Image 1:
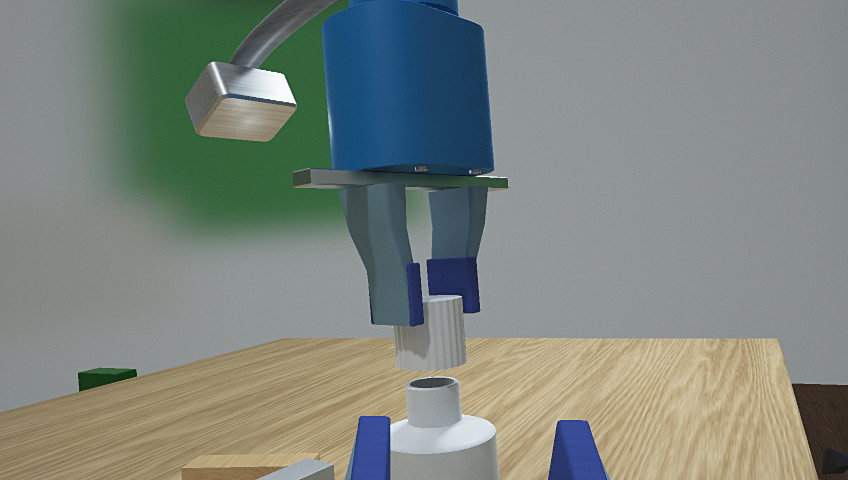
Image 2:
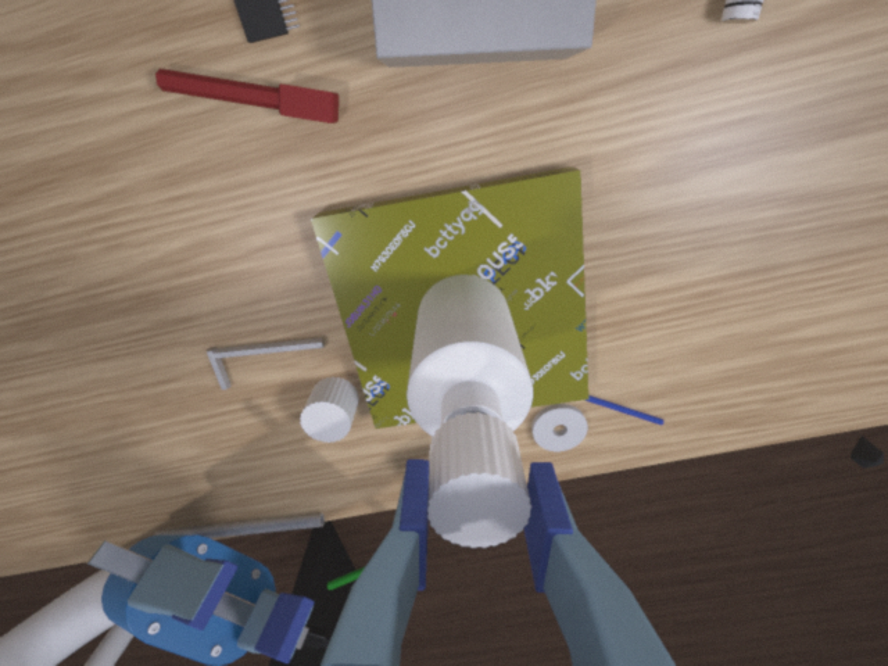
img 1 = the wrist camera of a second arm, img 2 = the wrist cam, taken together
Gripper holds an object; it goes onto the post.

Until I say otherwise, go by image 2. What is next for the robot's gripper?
It's lined up and straight, so guide it straight on.
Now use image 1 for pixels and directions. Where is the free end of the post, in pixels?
(431, 382)
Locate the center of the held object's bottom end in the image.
(431, 363)
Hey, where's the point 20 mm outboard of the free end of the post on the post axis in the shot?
(428, 335)
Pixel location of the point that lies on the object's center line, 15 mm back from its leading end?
(428, 328)
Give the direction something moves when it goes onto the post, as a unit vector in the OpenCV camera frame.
[0.08, 1.00, 0.00]
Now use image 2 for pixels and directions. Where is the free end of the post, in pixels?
(472, 431)
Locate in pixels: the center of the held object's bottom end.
(473, 448)
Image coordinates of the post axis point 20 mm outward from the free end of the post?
(475, 471)
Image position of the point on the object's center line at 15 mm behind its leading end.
(476, 480)
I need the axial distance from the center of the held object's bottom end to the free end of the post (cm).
0.82
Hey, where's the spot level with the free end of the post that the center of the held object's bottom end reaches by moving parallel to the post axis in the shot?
(472, 432)
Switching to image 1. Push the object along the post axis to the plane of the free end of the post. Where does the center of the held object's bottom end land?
(432, 382)
